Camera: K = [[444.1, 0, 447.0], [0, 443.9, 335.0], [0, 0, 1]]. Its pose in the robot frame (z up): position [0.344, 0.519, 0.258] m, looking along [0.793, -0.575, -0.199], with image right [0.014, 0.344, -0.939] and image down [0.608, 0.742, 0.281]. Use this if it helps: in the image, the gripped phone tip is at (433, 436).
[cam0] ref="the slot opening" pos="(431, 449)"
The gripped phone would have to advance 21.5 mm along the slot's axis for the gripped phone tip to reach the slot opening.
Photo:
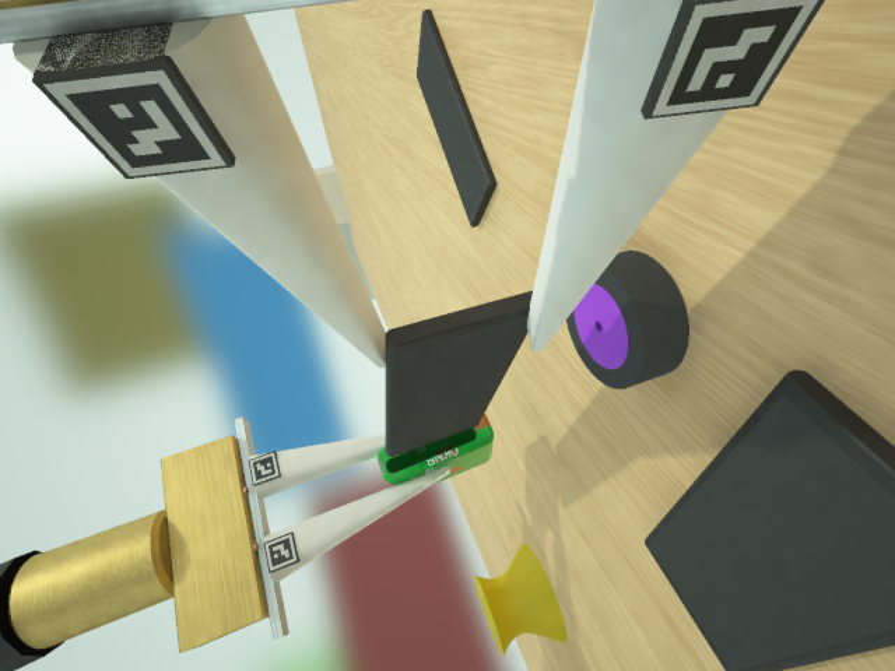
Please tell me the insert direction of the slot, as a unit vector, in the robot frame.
[0.98, -0.18, -0.12]

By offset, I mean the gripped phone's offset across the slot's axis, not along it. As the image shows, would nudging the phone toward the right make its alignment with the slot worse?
Yes

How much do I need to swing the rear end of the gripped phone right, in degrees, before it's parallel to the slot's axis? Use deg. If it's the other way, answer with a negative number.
-11

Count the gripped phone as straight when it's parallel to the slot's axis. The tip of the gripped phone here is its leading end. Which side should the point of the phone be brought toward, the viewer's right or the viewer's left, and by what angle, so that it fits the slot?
The viewer's right, 11°

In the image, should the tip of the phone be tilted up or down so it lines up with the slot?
up

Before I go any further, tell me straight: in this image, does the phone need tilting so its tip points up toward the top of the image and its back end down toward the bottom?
Yes

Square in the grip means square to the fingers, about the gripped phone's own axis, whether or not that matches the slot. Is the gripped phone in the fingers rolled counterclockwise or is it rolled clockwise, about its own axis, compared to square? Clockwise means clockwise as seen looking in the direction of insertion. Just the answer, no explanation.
counterclockwise

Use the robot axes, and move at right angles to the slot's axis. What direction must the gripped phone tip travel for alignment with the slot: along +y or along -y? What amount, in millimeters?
+y, 2.4 mm

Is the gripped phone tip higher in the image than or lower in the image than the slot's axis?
higher

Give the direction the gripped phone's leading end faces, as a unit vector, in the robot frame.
[0.98, -0.16, 0.08]

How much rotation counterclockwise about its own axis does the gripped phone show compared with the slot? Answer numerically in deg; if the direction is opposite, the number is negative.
0

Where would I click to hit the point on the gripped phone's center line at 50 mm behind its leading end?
(442, 405)

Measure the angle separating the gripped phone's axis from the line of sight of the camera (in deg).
18°

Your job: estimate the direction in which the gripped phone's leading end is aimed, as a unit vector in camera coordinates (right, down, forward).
[-0.12, 0.50, 0.86]

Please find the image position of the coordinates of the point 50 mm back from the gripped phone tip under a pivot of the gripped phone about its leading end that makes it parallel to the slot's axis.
(423, 414)

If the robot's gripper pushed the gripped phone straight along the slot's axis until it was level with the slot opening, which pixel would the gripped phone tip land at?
(436, 443)

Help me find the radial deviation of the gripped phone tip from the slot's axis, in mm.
4.9 mm
